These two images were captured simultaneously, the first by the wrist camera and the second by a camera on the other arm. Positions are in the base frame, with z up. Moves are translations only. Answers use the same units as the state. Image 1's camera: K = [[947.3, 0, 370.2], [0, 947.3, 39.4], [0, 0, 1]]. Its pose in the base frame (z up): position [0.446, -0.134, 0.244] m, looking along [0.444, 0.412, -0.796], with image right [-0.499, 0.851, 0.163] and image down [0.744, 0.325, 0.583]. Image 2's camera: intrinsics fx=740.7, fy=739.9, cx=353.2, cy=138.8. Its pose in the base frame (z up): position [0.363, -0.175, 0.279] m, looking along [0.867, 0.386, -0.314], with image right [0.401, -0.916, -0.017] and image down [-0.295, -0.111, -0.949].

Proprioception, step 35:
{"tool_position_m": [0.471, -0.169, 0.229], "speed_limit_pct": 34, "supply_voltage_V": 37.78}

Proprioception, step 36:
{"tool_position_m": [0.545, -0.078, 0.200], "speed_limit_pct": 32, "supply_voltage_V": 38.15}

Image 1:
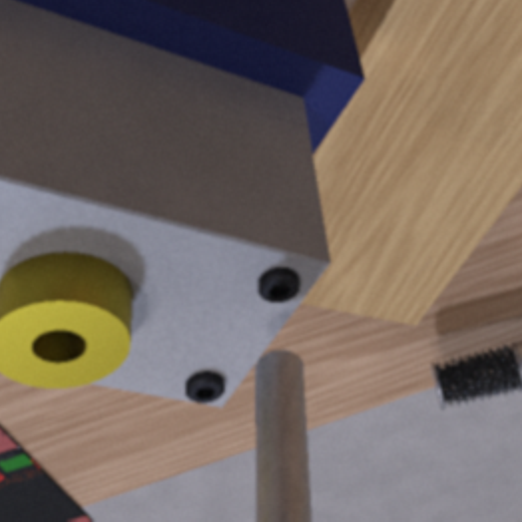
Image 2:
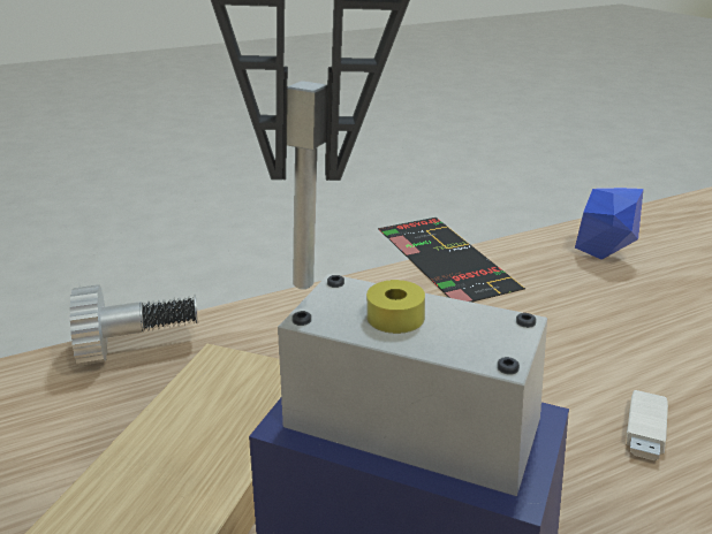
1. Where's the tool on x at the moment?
0.545 m

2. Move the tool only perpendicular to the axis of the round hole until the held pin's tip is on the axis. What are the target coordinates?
[0.551, -0.106, 0.200]

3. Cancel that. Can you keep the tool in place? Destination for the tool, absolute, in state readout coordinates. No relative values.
[0.545, -0.078, 0.200]
